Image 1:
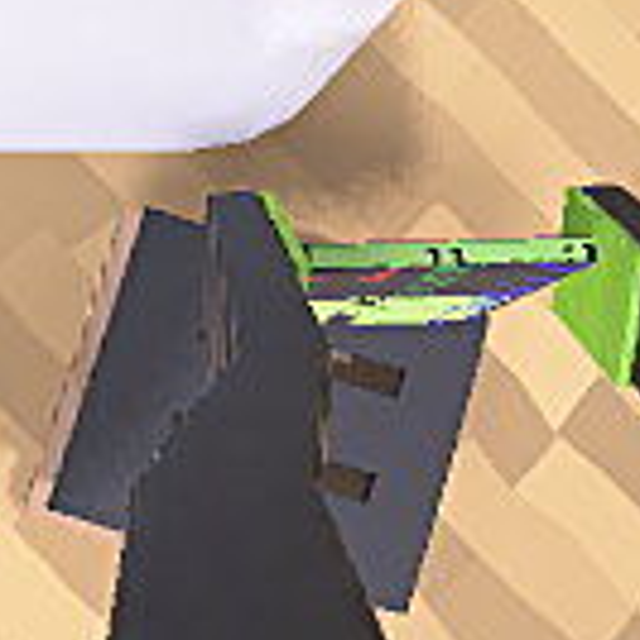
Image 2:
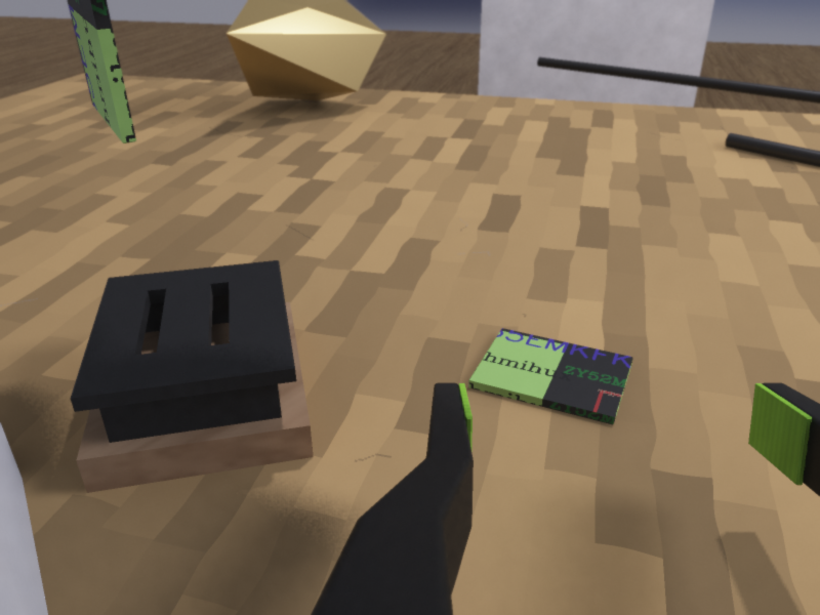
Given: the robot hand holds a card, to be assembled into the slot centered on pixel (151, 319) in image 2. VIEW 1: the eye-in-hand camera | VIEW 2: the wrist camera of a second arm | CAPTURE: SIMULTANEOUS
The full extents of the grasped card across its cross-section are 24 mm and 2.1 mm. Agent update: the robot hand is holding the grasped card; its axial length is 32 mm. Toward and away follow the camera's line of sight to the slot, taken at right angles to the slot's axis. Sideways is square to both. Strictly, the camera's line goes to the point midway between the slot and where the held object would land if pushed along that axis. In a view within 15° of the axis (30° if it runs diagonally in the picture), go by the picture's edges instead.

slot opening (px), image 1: [304, 353]
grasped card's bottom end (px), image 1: [350, 313]
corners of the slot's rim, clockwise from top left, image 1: [208, 306], [406, 369], [398, 399], [198, 337]
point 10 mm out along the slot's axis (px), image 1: [325, 345]
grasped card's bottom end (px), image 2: [113, 122]
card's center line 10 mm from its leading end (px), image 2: [99, 60]
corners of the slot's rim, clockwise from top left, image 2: [147, 290], [166, 288], [156, 352], [134, 355]
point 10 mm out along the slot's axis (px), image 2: [141, 275]
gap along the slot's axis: 41.4 mm
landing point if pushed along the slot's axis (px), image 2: [159, 331]
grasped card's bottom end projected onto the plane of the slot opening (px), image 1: [259, 355]

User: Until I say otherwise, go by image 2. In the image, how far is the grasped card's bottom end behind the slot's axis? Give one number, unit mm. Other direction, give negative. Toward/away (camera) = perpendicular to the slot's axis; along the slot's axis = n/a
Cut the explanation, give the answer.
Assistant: -5.5

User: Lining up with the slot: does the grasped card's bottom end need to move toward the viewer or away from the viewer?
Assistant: away

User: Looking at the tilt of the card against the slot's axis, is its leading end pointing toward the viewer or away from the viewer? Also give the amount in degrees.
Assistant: away, 2°

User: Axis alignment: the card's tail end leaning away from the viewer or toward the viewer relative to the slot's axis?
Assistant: toward

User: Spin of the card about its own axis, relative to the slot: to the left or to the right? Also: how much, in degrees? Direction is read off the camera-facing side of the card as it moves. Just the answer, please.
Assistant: right, 19°

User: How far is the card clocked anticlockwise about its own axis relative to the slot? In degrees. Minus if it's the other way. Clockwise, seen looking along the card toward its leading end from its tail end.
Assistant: 19

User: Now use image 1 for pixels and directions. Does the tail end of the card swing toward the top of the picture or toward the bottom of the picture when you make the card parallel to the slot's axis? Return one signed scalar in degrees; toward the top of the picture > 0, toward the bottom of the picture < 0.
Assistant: -1
